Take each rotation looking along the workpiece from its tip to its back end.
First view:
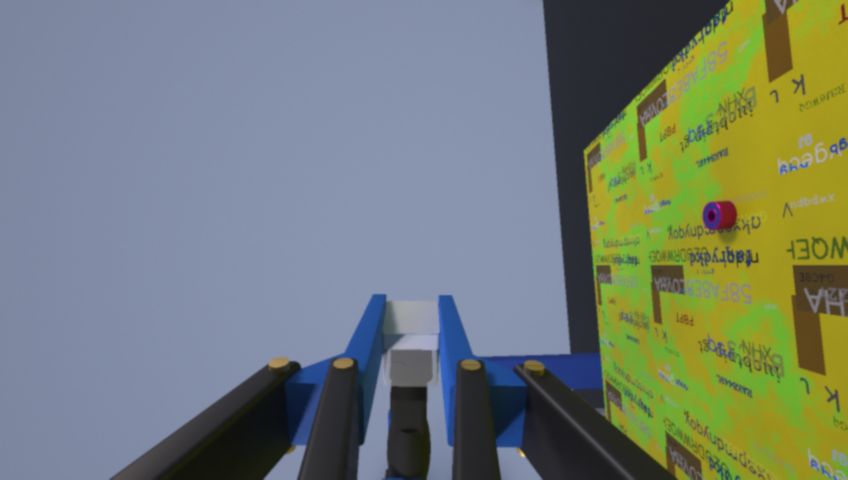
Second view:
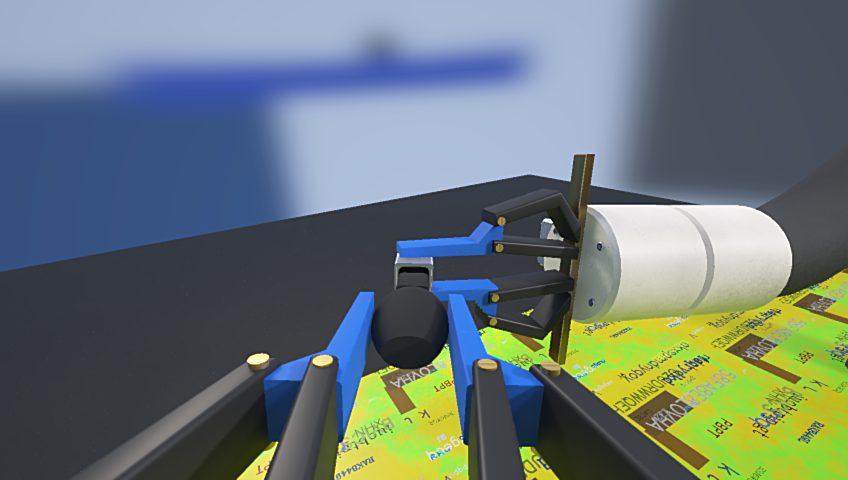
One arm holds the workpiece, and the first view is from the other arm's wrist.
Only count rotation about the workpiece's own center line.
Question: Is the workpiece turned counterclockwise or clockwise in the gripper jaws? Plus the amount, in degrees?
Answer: 0 deg
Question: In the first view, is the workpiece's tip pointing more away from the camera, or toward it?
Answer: toward
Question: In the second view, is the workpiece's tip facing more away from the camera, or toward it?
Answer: away
